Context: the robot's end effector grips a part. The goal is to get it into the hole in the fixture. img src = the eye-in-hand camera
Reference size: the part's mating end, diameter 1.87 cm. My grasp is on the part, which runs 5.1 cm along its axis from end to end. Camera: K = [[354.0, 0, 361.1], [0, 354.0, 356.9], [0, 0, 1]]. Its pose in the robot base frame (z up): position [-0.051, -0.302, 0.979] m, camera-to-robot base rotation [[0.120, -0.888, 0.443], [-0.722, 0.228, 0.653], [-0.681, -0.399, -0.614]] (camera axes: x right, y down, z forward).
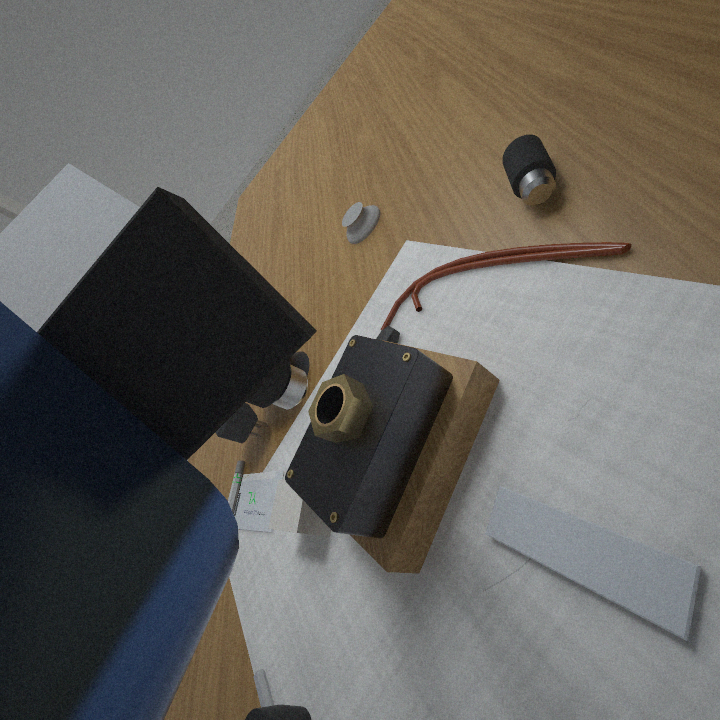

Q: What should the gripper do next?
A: It's lined up and straight, so push it straight in.
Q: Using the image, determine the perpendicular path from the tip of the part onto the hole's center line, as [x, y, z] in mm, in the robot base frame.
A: [0.1, 0.0, 0.0]
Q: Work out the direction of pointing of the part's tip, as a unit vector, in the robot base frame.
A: [-0.01, 0.00, -1.00]
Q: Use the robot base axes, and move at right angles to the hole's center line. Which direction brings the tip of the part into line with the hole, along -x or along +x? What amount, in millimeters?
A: 0.1 mm +x
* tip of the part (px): [298, 391]
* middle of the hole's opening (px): [329, 404]
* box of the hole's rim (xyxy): [316, 386, 343, 423]
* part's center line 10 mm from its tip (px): [280, 383]
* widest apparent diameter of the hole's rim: 40 px
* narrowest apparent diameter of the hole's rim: 24 px
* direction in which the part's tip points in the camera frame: [0.68, 0.40, 0.61]
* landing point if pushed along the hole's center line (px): [329, 404]
